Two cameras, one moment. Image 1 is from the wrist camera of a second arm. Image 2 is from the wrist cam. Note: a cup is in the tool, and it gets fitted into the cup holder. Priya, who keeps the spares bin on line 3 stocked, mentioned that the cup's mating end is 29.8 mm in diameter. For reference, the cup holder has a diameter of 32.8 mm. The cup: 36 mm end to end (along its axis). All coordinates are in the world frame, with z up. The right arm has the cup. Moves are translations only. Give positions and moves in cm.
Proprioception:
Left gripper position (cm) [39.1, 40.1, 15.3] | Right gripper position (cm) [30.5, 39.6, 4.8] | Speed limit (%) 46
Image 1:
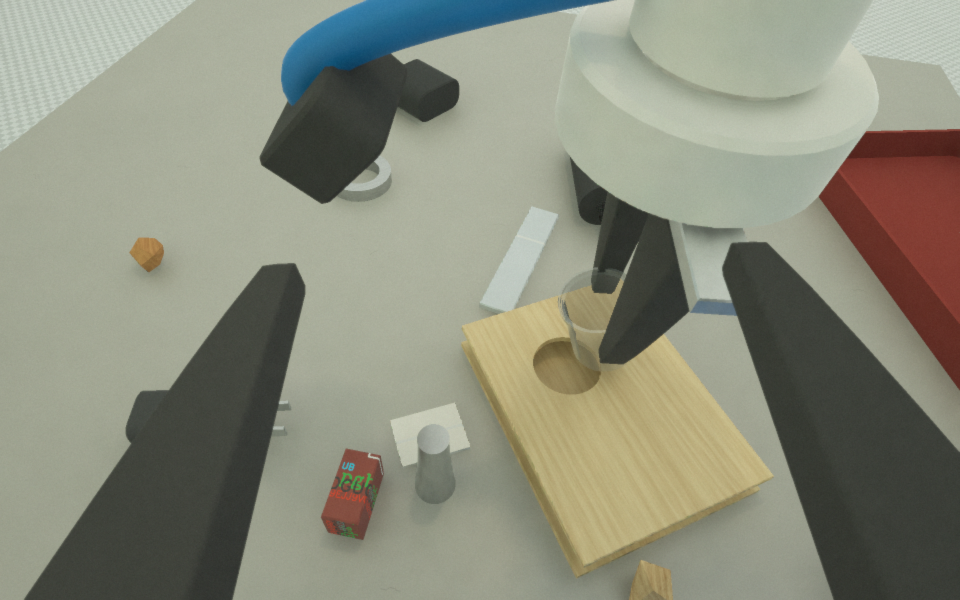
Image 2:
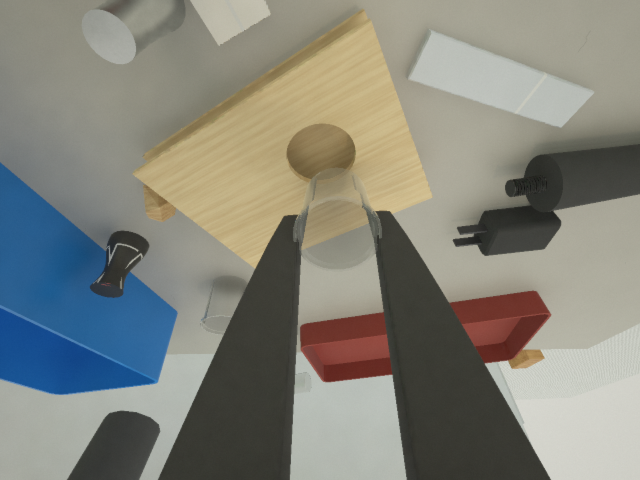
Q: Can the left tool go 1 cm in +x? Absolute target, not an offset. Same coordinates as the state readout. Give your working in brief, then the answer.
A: Now at [39.1, 40.1, 15.3]
Move by [1.0, 0.0, 0.0]
x: 39.1 + 1.0 = 40.1
y: 40.1 + 0.0 = 40.1
z: 15.3 + 0.0 = 15.3
=> [40.1, 40.1, 15.3]

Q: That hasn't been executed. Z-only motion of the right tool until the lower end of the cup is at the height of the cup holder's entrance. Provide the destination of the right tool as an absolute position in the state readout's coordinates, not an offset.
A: [30.5, 39.6, 3.7]
